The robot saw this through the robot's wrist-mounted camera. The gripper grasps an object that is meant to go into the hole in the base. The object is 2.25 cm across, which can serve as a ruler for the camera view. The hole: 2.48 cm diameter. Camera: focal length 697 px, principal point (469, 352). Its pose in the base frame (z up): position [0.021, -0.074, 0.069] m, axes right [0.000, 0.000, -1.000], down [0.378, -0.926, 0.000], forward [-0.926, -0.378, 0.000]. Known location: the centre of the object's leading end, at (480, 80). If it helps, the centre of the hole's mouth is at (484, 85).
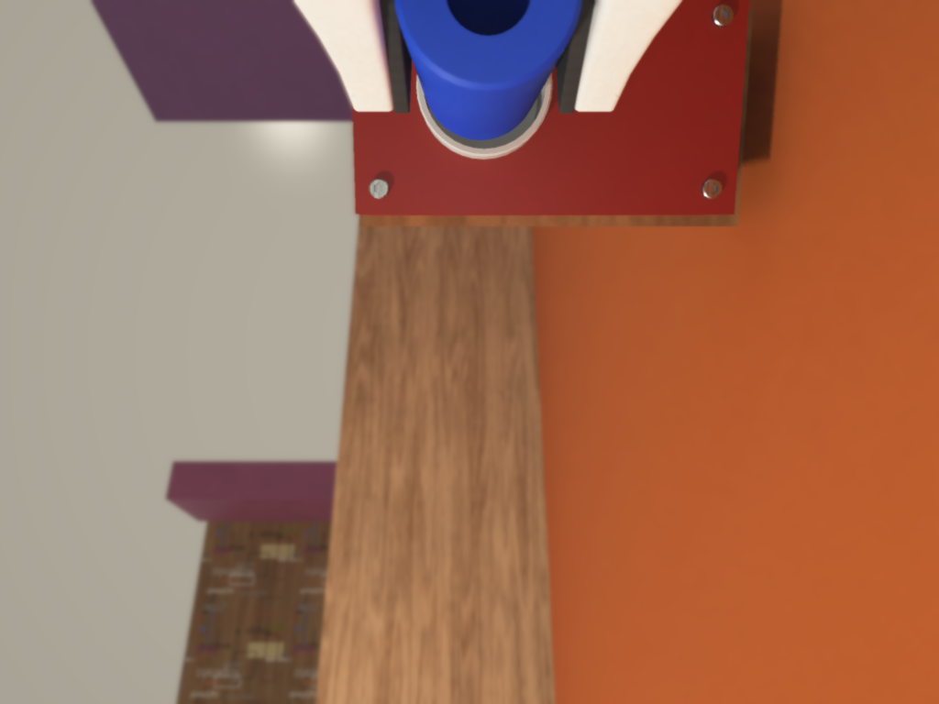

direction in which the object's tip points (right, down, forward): [0.00, -0.19, 0.98]

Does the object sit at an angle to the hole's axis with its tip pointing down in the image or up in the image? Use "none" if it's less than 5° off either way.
none

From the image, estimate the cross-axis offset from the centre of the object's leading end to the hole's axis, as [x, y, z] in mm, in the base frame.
[0.0, 0.0, -0.9]

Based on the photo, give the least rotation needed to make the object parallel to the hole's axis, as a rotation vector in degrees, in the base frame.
[0, 0, 0]

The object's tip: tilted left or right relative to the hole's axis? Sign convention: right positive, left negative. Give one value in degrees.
0
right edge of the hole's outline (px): (545, 85)

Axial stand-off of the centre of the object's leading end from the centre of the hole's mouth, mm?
Unclear when looking along the axis: probably 3 to 19 mm. A side view would help.
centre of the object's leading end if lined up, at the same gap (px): (485, 80)
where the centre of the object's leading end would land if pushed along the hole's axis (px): (480, 85)

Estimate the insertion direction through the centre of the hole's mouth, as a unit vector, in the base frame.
[-0.98, -0.20, 0.00]
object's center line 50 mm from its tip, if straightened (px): (486, 1)
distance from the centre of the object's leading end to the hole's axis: 1 mm
